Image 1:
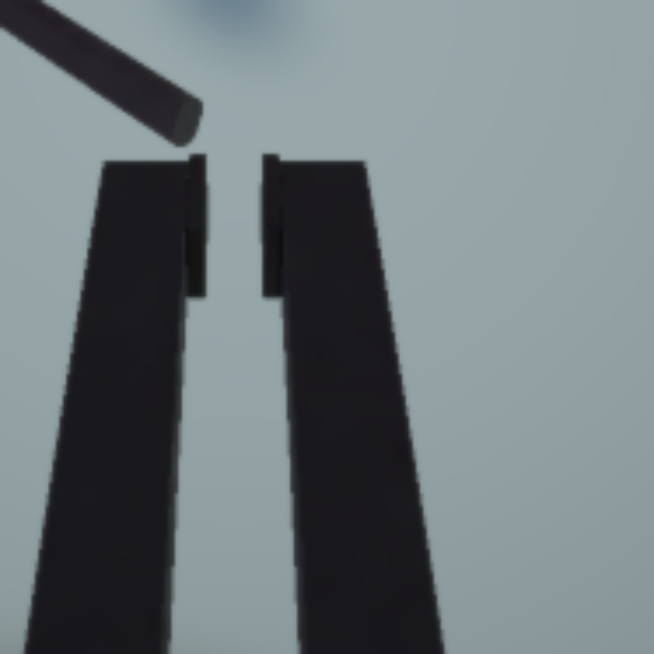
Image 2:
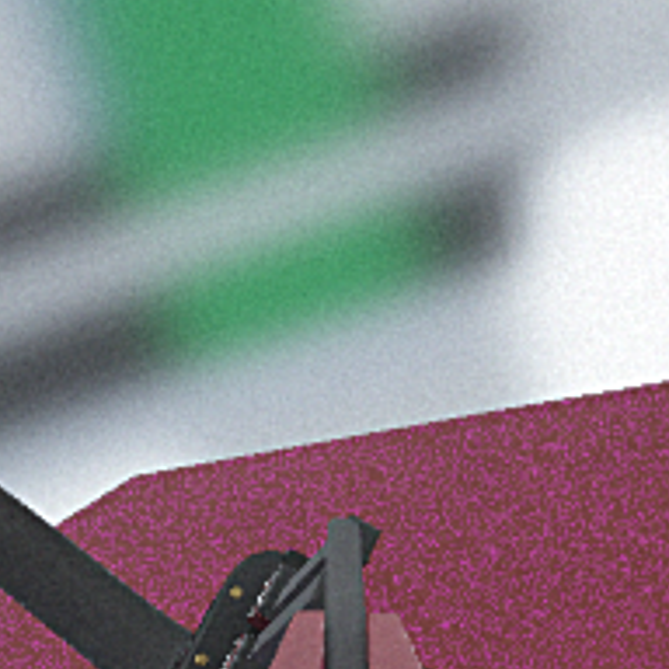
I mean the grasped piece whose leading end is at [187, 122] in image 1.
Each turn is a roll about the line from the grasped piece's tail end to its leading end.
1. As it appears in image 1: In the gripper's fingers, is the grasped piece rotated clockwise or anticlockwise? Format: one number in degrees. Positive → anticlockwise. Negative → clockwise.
13

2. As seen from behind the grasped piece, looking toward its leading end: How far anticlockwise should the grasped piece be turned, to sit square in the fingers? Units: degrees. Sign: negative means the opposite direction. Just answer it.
13
